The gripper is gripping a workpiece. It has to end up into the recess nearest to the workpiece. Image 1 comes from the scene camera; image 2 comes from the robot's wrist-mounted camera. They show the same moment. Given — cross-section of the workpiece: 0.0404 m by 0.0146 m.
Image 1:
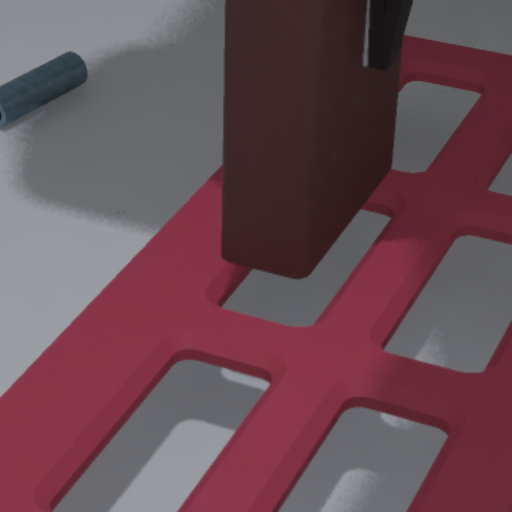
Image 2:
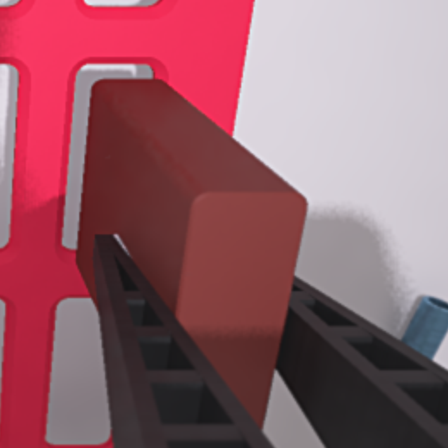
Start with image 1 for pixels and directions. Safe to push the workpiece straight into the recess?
Yes. It's lined up and straight, so guide it straight in.
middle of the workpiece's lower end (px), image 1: (310, 210)
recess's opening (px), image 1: (310, 245)
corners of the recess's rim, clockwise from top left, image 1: (312, 178), (399, 198), (307, 322), (212, 297)
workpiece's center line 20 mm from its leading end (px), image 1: (316, 97)
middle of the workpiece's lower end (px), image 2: (119, 177)
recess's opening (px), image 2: (109, 166)
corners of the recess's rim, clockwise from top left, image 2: (78, 66), (160, 66), (137, 257), (62, 257)
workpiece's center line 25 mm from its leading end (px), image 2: (157, 232)
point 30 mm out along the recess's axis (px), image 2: (152, 228)
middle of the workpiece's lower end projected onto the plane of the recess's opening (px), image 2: (111, 166)
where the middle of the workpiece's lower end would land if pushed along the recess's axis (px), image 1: (308, 245)
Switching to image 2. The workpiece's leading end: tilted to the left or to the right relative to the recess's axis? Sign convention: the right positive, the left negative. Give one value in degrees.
0
